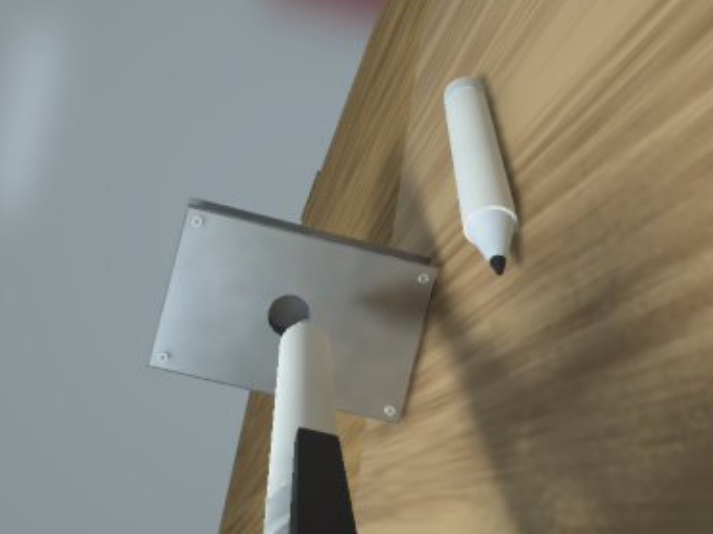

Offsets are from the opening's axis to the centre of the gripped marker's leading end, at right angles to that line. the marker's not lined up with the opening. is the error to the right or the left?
to the right
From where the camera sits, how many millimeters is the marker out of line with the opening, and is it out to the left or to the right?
4.8 mm, to the right
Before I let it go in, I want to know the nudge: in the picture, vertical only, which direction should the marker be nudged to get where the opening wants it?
Down
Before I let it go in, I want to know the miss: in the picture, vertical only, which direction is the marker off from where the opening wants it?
Up
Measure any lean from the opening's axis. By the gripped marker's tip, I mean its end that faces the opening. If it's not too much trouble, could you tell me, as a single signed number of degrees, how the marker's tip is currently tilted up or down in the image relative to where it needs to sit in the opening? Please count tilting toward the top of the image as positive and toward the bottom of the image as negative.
+14°
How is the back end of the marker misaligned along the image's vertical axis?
Tilted down
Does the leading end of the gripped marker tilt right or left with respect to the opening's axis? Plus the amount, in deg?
right, 4 degrees
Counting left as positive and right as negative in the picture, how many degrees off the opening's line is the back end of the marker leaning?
4°
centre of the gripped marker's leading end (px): (305, 319)
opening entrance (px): (289, 315)
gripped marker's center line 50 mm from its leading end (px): (305, 391)
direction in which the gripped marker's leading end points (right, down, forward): [0.00, -0.26, 0.96]
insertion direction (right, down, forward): [-0.07, -0.03, 1.00]
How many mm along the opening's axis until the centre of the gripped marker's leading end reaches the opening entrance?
Can't tell exactly from nearly end-on: roughly 15 to 41 mm. A side view would settle it.
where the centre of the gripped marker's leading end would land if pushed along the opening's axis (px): (301, 309)
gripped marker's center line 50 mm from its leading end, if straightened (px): (318, 351)
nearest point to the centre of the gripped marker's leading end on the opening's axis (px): (292, 326)
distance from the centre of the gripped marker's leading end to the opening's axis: 5.4 mm
